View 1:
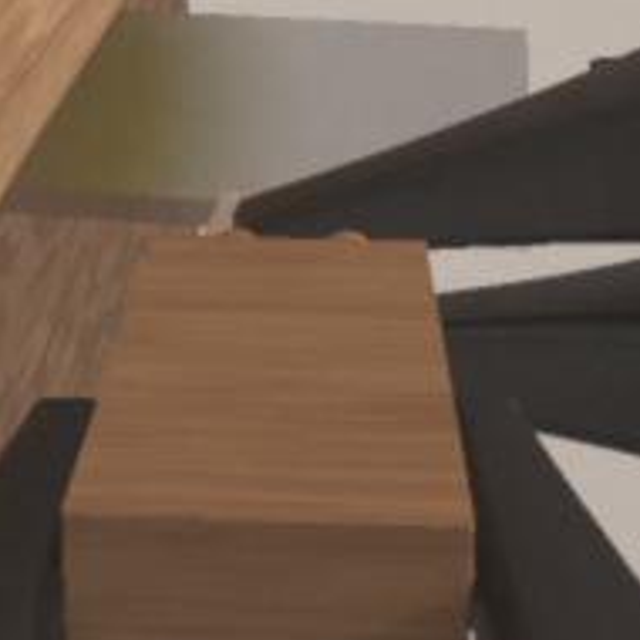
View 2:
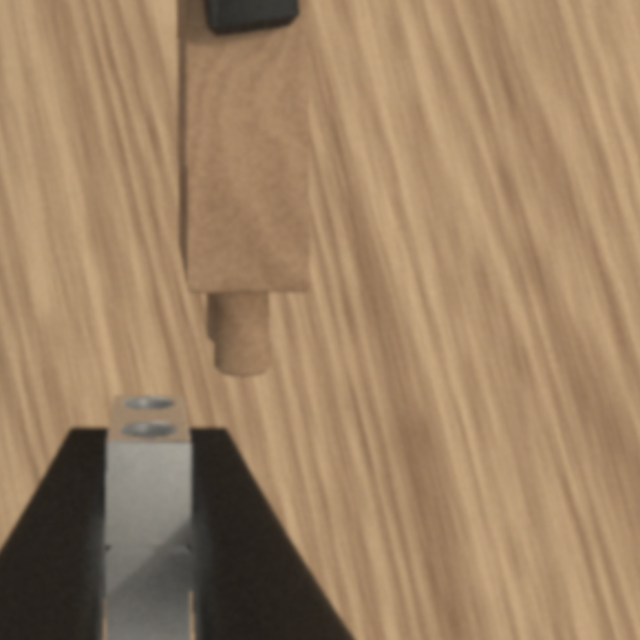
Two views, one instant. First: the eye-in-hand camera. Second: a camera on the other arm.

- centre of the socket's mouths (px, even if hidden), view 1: (274, 313)
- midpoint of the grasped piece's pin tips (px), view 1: (291, 255)
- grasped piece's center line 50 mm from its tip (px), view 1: (277, 437)
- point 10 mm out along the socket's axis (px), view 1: (265, 342)
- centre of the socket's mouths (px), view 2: (148, 415)
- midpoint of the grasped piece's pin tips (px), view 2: (236, 353)
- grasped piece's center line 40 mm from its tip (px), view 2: (234, 101)
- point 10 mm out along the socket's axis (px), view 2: (148, 352)
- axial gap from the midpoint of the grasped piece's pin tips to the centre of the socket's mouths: 10.5 mm
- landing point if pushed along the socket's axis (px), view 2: (237, 421)
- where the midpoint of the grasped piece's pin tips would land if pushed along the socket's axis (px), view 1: (299, 229)

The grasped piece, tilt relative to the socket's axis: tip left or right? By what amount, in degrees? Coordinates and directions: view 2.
0°

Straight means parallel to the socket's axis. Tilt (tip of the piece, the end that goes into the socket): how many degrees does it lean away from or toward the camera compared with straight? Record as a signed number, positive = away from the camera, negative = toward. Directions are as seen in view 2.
5°

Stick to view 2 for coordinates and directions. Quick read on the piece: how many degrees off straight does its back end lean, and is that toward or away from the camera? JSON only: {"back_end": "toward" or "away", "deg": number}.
{"back_end": "toward", "deg": 5}

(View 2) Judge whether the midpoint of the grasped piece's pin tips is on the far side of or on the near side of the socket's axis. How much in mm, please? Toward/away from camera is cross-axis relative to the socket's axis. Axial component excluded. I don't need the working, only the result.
near side, 3.1 mm

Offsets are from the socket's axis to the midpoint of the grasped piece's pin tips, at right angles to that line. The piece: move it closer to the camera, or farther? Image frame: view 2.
Farther

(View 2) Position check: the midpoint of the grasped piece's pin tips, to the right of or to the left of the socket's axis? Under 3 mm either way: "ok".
right
